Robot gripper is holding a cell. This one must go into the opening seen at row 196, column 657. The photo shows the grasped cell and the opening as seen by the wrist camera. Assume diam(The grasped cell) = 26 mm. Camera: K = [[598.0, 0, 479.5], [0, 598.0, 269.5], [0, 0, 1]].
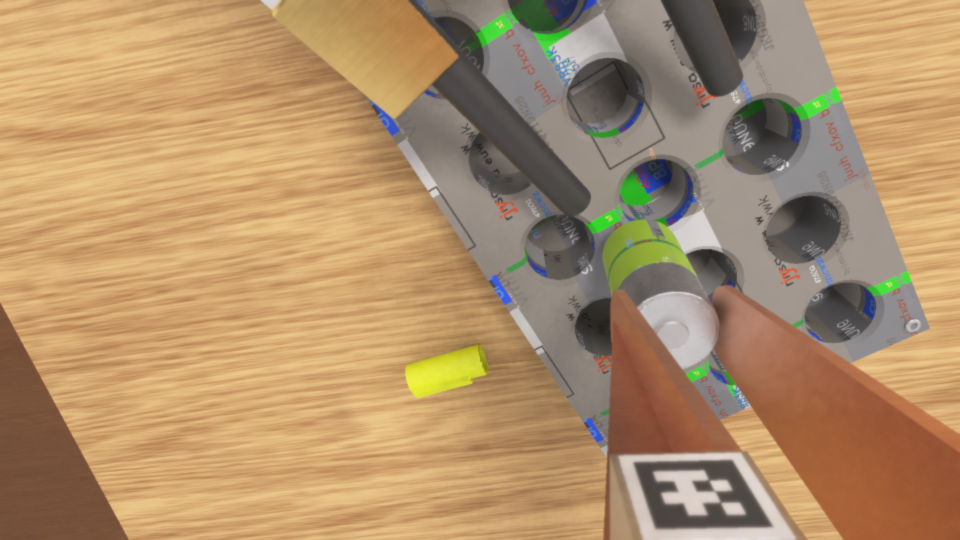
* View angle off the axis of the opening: 21 degrees
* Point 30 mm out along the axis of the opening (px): [679, 223]
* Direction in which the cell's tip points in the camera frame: [0.07, -0.46, 0.88]
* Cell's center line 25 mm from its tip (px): [653, 288]
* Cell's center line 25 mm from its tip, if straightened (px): [656, 283]
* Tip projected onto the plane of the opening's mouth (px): [632, 239]
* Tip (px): [640, 253]

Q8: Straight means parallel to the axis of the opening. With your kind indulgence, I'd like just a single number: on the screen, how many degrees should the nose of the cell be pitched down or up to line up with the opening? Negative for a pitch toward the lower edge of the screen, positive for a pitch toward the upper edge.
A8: -4°

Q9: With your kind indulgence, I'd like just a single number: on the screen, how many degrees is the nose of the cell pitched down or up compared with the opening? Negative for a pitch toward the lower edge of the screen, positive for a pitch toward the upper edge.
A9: +4°
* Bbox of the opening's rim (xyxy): [620, 160, 695, 231]
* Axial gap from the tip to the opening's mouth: 14.6 mm

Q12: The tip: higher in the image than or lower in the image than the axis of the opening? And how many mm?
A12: 16.3 mm lower

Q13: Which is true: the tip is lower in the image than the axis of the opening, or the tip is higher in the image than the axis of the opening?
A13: Lower

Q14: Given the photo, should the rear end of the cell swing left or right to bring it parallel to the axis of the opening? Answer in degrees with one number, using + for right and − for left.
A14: 1
